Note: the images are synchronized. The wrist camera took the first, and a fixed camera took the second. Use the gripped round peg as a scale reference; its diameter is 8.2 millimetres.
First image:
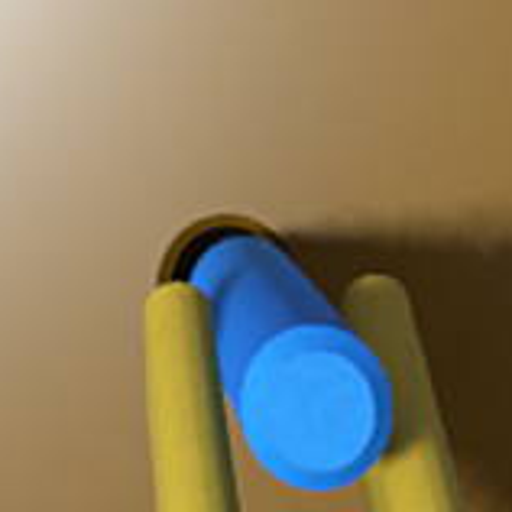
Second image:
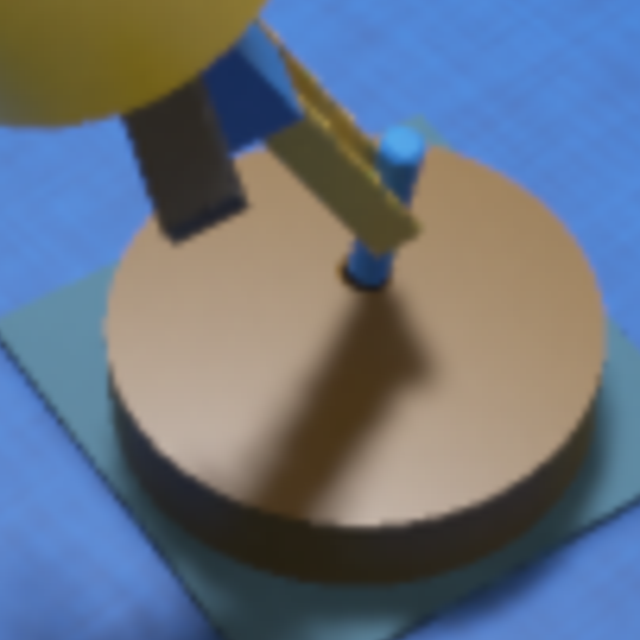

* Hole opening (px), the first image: [230, 292]
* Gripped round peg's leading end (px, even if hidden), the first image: [244, 295]
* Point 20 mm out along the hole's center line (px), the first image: [201, 359]
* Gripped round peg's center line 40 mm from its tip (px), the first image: [313, 402]
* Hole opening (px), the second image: [365, 270]
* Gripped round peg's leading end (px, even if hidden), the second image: [368, 268]
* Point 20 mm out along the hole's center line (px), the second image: [368, 199]
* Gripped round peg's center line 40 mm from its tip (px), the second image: [402, 150]
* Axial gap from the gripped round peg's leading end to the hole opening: 1.8 mm
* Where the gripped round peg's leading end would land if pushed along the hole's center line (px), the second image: [368, 275]
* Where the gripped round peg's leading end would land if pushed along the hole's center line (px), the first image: [246, 290]

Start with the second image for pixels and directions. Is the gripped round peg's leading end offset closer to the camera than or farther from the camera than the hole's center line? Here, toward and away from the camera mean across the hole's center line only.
Closer

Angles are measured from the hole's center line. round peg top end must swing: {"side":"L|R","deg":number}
{"side":"L","deg":7}

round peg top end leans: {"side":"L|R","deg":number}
{"side":"R","deg":7}

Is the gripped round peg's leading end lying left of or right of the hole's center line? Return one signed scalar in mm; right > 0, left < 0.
0.6

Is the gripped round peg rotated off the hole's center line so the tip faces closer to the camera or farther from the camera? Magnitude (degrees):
Farther, 8 deg
